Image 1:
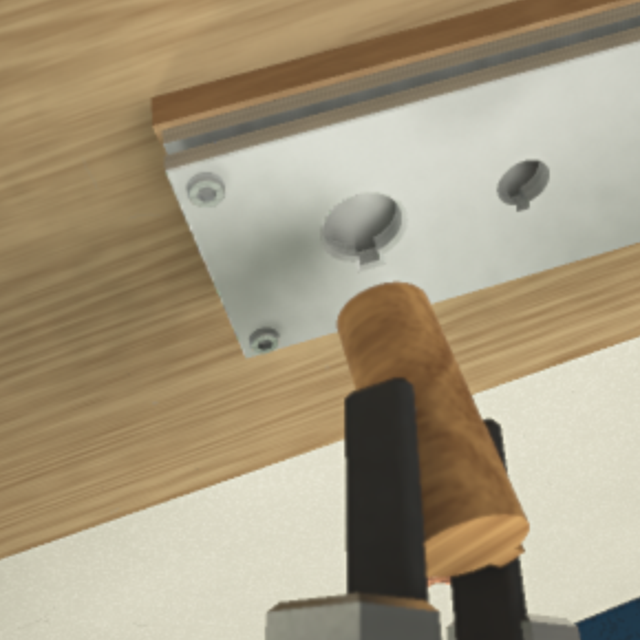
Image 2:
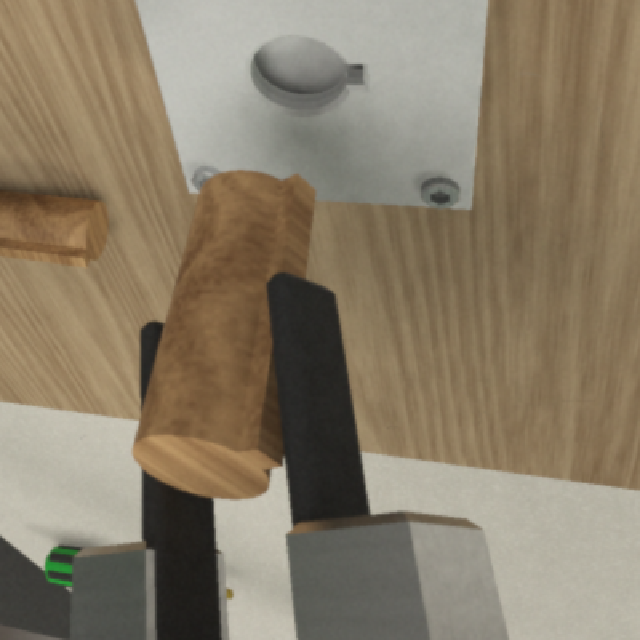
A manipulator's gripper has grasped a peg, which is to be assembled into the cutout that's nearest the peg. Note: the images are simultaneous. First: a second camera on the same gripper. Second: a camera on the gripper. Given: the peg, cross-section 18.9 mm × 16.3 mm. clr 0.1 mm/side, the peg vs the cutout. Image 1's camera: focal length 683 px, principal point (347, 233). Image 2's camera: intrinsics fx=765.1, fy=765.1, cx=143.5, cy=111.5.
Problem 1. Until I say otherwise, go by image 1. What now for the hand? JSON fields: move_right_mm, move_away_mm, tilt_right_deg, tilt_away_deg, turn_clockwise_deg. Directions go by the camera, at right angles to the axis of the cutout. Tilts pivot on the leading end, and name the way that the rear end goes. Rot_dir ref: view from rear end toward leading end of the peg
{"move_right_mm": 2.6, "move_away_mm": 4.2, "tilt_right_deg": 0, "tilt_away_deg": -1, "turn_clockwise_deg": 34}
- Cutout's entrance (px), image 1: (364, 228)
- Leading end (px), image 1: (383, 316)
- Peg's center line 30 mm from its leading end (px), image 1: (443, 478)
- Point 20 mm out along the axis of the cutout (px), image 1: (392, 298)
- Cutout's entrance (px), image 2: (297, 77)
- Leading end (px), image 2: (250, 206)
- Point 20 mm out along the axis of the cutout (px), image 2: (279, 163)
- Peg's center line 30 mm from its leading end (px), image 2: (214, 391)
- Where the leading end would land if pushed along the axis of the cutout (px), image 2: (276, 91)
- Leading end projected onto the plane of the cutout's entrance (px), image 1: (346, 218)
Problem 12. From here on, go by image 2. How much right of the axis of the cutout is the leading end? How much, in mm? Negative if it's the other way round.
-2.9
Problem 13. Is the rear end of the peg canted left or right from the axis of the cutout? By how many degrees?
Right, 1°
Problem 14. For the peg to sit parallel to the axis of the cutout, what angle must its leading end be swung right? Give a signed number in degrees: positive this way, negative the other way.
1
